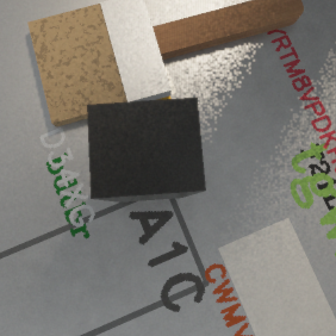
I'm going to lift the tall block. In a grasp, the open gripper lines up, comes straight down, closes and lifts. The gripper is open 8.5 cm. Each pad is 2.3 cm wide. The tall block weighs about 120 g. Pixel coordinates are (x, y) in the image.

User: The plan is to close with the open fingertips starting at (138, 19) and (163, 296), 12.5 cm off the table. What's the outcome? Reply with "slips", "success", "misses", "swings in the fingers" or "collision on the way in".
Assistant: misses
